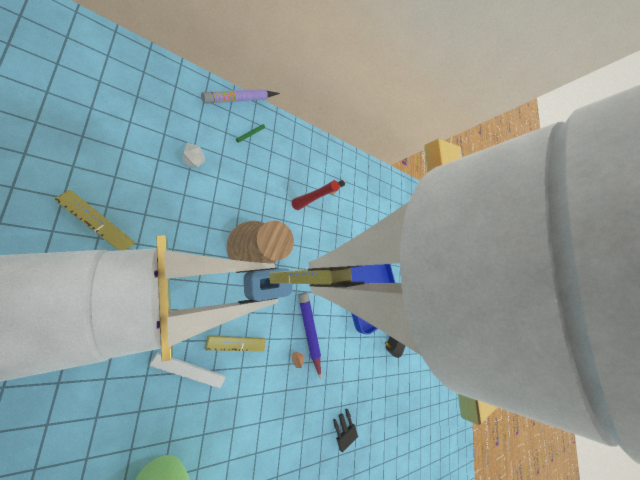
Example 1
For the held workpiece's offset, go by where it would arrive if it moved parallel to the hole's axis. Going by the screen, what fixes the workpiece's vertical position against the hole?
Bring it lower
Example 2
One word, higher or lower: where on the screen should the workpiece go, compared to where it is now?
lower
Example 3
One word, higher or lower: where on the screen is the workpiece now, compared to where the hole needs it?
higher
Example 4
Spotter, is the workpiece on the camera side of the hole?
Yes
